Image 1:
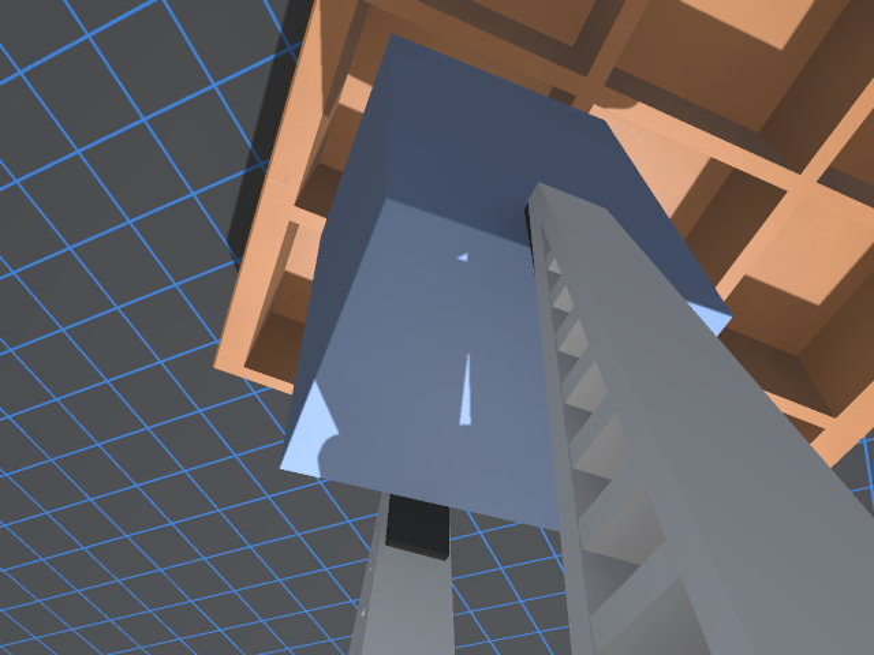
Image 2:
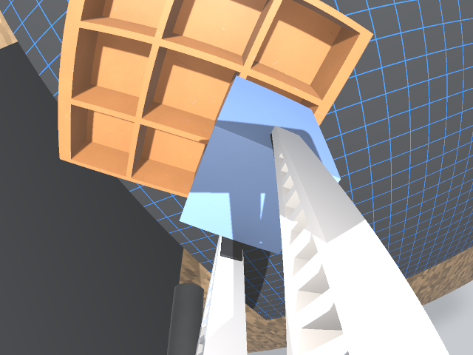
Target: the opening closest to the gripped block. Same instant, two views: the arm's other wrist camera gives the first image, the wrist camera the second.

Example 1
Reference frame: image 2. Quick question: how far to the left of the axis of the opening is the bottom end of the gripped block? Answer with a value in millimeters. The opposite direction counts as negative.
8
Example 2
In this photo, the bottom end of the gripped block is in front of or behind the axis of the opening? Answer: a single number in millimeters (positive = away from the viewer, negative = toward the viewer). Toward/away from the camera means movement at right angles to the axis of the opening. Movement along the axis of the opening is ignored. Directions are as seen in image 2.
-6
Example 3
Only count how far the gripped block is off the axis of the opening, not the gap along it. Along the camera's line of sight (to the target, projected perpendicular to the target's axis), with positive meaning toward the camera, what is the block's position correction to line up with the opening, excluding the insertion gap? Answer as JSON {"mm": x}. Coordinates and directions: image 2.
{"mm": -6}
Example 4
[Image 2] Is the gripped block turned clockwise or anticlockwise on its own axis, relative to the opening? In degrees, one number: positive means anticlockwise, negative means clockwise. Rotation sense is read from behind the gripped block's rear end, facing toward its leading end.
0
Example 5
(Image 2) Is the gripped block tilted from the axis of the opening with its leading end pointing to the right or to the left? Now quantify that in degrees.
5° right
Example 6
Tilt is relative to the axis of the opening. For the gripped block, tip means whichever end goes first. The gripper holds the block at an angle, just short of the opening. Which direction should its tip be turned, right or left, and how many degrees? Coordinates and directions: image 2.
Left, 5 degrees
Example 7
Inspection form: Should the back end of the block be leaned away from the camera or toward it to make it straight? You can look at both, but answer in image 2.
The back end should be leaned 5° away from the camera.
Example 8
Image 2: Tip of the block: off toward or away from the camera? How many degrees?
Away, 5°
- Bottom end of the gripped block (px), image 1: (456, 180)
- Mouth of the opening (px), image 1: (426, 154)
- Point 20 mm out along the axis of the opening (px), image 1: (420, 180)
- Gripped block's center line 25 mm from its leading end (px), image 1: (463, 224)
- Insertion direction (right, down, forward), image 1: [0.07, -0.55, 0.83]
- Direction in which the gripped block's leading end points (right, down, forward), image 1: [-0.04, -0.60, 0.80]
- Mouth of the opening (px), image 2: (267, 123)
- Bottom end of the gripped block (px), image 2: (258, 125)
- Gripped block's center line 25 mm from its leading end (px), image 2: (257, 141)
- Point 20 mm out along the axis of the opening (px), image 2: (271, 136)
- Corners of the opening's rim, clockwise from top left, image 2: (247, 75), (319, 105), (283, 164), (218, 142)
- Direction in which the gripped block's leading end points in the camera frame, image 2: [0.09, -0.59, 0.80]
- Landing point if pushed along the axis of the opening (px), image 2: (256, 119)
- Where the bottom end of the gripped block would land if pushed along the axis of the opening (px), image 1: (458, 166)
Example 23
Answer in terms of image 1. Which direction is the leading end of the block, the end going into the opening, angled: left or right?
left
